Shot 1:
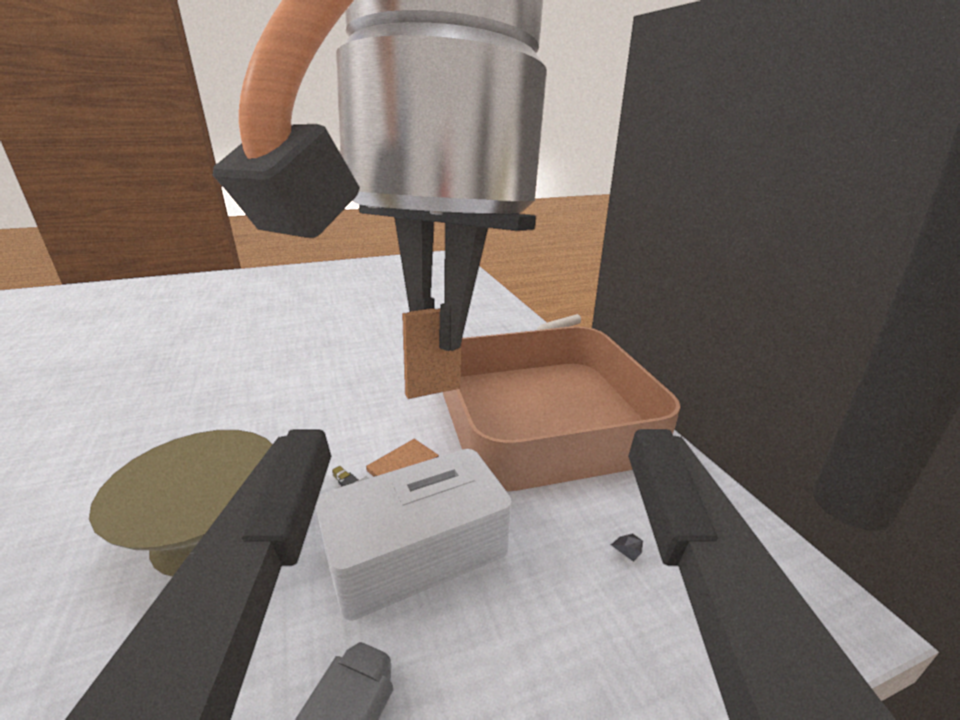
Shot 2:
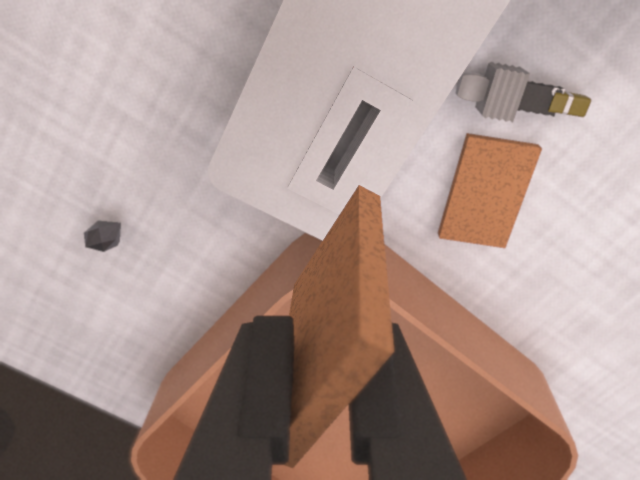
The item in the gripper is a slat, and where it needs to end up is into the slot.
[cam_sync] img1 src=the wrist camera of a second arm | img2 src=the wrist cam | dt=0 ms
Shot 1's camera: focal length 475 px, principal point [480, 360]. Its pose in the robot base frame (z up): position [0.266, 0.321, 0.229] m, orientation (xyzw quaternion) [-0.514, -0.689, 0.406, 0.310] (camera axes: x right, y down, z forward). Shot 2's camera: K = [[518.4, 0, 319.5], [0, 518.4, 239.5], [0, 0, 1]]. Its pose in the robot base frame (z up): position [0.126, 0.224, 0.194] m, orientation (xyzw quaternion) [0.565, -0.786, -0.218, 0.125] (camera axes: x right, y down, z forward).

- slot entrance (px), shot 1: [433, 480]
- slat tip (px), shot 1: [432, 392]
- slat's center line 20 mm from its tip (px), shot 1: [432, 356]
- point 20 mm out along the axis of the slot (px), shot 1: [431, 452]
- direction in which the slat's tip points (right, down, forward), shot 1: [-0.04, 0.89, 0.45]
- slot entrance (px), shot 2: [347, 146]
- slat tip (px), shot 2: [334, 242]
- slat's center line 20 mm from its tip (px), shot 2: [330, 301]
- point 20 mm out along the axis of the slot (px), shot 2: [346, 170]
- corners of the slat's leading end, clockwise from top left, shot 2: [358, 184], [380, 195], [313, 293], [294, 283]
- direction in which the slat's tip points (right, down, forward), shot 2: [0.06, -0.52, 0.85]
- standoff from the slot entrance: 59.8 mm
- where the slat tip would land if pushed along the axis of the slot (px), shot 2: [339, 147]
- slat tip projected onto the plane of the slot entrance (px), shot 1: [436, 481]
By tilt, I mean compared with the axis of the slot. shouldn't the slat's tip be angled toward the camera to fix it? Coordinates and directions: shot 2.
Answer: no
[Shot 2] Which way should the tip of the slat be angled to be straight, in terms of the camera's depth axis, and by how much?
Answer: Away from the camera, 2°
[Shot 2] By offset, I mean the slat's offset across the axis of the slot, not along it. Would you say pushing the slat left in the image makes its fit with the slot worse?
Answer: Yes
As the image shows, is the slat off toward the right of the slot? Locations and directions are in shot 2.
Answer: No
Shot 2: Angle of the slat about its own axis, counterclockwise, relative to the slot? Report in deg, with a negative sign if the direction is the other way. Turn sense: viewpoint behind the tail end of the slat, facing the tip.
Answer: -1
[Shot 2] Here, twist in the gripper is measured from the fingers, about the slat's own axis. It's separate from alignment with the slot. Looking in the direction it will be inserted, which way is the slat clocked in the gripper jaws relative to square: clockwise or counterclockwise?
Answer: Clockwise
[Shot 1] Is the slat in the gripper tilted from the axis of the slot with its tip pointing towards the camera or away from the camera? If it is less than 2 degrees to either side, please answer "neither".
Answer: neither
